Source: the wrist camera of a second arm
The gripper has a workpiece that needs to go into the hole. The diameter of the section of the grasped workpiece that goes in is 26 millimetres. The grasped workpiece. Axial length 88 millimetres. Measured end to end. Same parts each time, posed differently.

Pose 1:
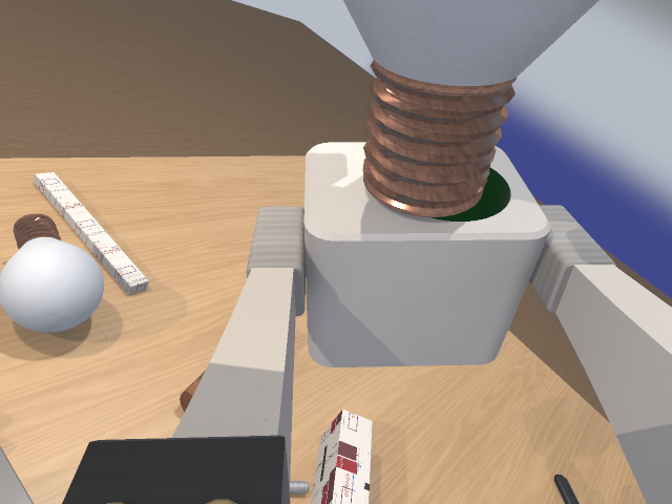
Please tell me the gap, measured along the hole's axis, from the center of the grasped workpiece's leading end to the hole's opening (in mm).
1.5

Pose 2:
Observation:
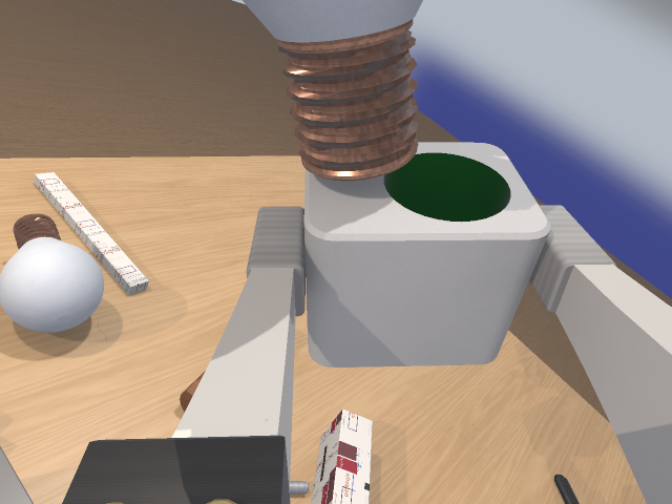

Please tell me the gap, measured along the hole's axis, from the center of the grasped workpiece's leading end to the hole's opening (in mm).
4.7

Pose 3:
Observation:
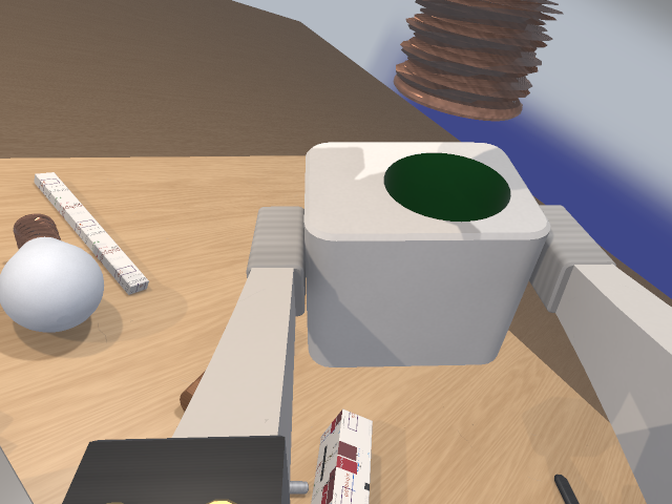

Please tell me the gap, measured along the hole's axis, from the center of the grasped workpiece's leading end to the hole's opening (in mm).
18.3

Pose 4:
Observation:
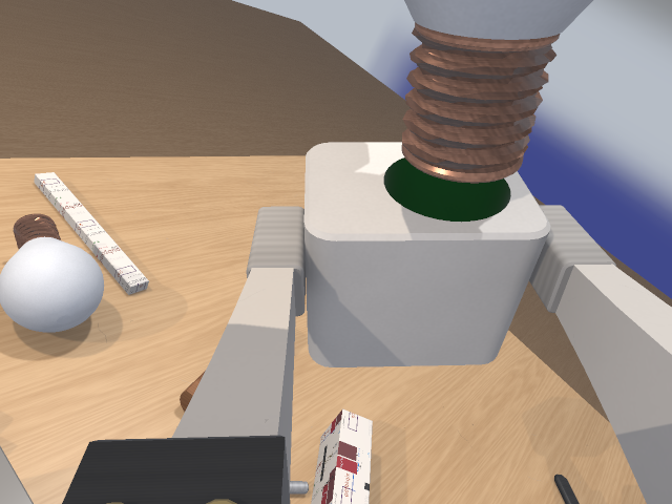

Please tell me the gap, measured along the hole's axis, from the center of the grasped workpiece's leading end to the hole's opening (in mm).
5.9
